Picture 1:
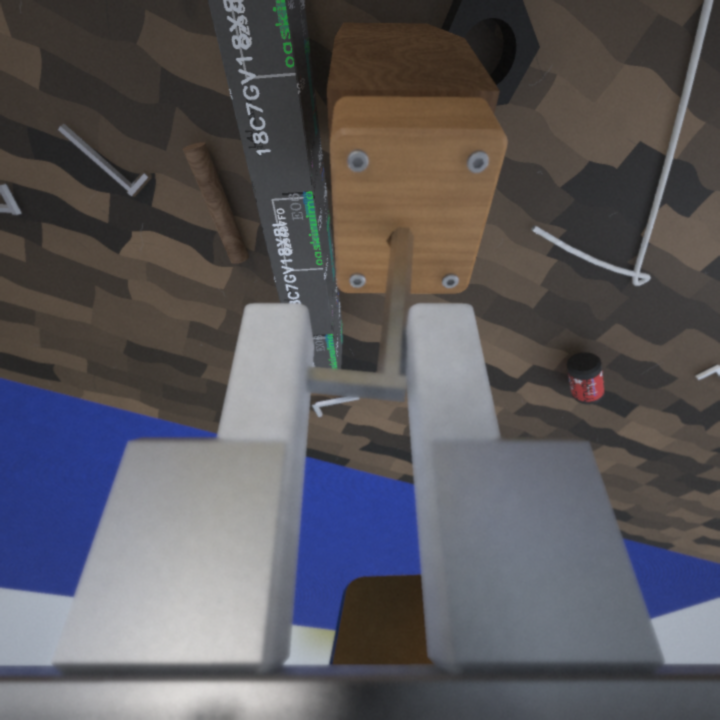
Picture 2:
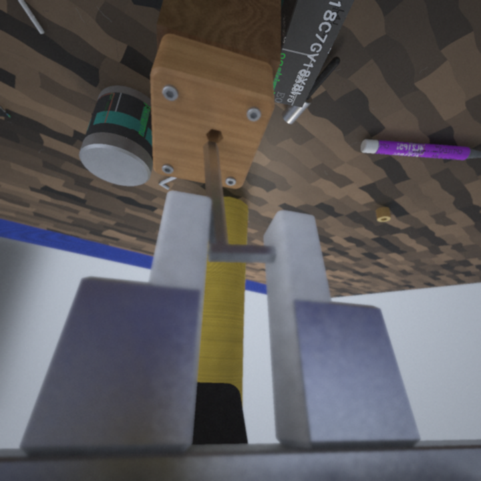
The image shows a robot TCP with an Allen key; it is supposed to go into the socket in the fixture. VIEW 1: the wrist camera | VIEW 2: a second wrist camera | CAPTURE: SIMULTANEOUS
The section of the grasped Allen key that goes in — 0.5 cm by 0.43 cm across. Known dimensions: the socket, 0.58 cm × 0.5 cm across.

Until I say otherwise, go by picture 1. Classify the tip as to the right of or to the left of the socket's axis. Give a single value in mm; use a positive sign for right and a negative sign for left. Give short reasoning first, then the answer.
Tip at (402, 234), socket at (398, 241)
Gap along the axis ≈ 1.8 mm
Pushed straight in, it lands at (402, 230)
Its miss has a component of 5.3 px right
Scale that way ≈ 4.35 px/mm
Offset = 5.3 / 4.35 = 1.2 mm
=> 1.2
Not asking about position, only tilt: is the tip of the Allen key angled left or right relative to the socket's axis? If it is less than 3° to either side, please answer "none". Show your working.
Tip at (402, 234)
30 mm back along its center line: (394, 339)
If it were straight, that would be at (414, 330)
The difference has a component of 21.7 px left
At about 5.55 px/mm, that's 21.7 / 5.55 = 3.9 mm
Its tail end leans asin(3.9 / 30) = 7° that way, so its tip points right
=> right
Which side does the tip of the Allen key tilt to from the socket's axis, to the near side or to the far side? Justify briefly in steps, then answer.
If it were straight, the Allen key would be seen about 33° from end-on
It's seen about 38° from end-on
Its tail end leans 38 - 33 = 5° to the far side, so its tip points to the near side
=> near side
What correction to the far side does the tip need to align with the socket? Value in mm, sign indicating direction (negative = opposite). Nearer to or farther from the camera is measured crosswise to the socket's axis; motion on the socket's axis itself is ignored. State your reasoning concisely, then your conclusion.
Picture 1: tip at (402, 234), socket at (398, 241)
Picture 2: tip at (210, 146), socket at (214, 136)
Let g be the gap along the axis, d the offset away from picture 1's camera, and s the offset to the right in picture 1
s ≈ 1.2 mm
In picture 1 it looks -1.3 mm out along the axis: 0.56 g + 0.83 d - 0.01 s = -1.3
In picture 2 it looks 3.3 mm out along the axis: 0.64 g - 0.76 d + 0.07 s = 3.3
Solving: g = 1.8 mm, d = -2.7 mm
=> 2.7
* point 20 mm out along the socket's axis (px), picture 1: (404, 298)
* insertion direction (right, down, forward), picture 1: [0.00, -0.77, 0.64]
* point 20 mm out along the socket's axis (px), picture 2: (209, 184)
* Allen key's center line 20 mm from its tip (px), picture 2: (214, 191)
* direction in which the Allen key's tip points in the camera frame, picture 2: [-0.11, -0.84, 0.54]
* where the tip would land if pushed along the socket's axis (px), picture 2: (211, 142)
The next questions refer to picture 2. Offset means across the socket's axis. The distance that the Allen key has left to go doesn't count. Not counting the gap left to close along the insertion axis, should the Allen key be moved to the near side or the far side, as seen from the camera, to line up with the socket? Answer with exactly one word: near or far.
near
